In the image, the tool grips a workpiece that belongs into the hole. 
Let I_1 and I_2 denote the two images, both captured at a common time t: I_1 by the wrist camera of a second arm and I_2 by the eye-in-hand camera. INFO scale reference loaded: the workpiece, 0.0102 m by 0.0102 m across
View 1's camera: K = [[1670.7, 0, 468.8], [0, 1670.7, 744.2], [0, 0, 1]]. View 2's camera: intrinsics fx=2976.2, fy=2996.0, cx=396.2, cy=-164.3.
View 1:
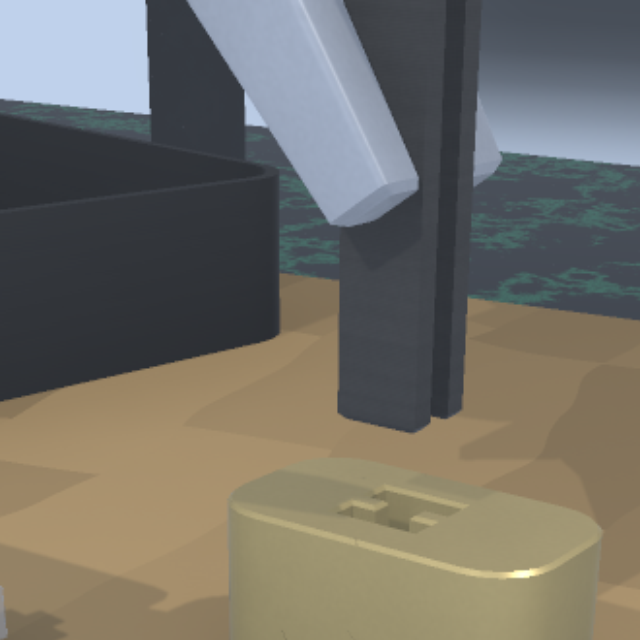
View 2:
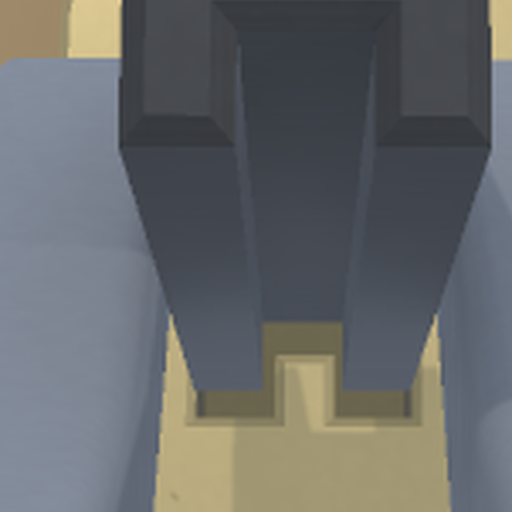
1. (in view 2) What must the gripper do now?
It's lined up and straight, so guide it straight in.
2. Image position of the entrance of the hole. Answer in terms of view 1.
[399, 508]
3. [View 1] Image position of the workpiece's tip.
[400, 417]
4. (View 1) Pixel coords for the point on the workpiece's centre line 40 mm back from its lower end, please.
[411, 36]
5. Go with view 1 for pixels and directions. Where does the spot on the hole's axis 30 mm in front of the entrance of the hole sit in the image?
[407, 244]
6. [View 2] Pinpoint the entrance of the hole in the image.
[304, 307]
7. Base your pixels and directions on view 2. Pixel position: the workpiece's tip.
[303, 283]
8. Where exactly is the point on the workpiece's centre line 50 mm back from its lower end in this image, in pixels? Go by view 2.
[305, 60]
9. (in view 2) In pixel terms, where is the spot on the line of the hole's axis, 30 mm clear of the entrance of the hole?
[305, 211]
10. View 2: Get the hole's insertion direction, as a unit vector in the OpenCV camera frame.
[-0.03, 0.28, 0.96]
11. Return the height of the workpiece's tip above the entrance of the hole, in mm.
10.8 mm
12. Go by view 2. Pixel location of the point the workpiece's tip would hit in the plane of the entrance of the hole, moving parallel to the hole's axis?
[302, 313]
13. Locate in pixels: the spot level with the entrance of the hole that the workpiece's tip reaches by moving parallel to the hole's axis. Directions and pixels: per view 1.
[397, 507]
